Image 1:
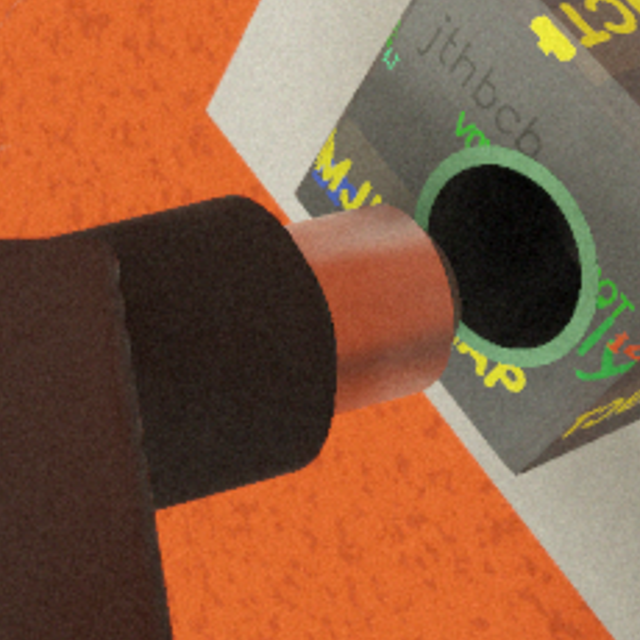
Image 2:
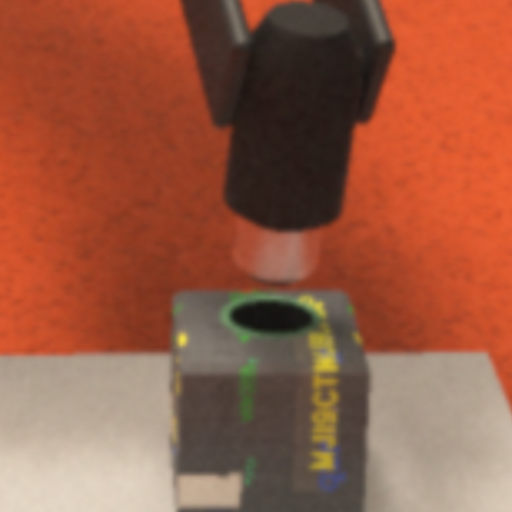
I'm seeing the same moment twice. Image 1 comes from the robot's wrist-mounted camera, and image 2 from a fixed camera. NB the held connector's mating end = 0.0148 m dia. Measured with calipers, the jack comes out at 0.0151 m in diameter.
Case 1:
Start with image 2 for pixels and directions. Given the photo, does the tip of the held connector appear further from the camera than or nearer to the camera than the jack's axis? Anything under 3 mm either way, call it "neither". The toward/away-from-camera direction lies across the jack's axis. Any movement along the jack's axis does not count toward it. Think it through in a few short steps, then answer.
Image 2: tip at [273, 269], jack at [271, 316]
Image 1: tip at [416, 292], jack at [500, 258]
Let g be the gap along the axis, d the offset away from image 2's camera, and s the offset to the right in image 2
s ≈ 0.0 mm
In image 2 it looks 8.1 mm out along the axis: 0.92 g + 0.4 d = 8.1
In image 1 it looks 0.1 mm across the axis (down is positive): 0.96 d + 0.29 s = 0.1
Solving: g = 8.8 mm, d = 0.1 mm
Answer: neither
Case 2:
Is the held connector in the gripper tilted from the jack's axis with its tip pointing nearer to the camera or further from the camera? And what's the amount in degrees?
8° further
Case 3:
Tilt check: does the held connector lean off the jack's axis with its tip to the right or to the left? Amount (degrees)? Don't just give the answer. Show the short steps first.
Tip at [273, 269]
30 mm back along its center line: [294, 118]
If it were straight, that would be at [279, 107]
The difference has a component of 14.9 px to the right
At about 5.76 px/mm, that's 14.9 / 5.76 = 2.6 mm
Its back end leans asin(2.6 / 30) = 5° that way, so its tip points to the left
Answer: 5° left
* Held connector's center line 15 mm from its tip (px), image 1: [241, 338]
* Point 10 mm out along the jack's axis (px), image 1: [403, 296]
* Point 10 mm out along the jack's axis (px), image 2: [273, 263]
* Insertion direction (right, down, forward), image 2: [-0.04, 0.98, 0.17]
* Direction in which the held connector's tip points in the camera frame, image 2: [-0.12, 0.94, 0.31]
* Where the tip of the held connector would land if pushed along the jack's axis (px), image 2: [271, 316]
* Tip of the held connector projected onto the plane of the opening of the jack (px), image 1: [500, 259]
